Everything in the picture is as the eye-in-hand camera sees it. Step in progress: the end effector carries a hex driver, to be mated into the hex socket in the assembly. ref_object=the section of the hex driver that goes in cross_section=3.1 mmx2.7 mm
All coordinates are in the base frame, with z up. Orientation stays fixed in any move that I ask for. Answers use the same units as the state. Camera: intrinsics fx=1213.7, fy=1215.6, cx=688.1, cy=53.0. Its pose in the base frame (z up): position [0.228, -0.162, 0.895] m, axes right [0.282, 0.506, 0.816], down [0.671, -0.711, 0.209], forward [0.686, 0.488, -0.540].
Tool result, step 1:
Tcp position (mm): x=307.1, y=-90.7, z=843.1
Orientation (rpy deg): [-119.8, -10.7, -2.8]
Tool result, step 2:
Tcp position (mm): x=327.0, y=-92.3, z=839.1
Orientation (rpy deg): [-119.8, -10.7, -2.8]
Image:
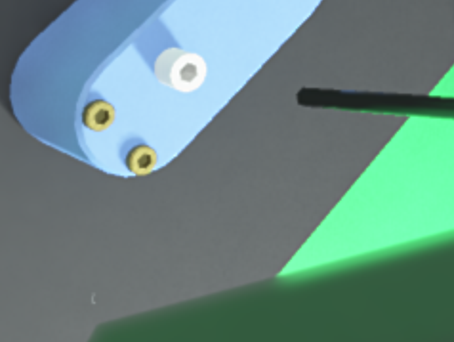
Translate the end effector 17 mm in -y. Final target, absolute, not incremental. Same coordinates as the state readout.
x=327.0, y=-109.3, z=839.1
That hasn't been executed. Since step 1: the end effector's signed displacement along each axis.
x=19.9, y=-1.6, z=-4.0
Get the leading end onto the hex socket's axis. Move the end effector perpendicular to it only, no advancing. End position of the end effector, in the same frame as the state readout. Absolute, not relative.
x=328.5, y=-94.4, z=839.1
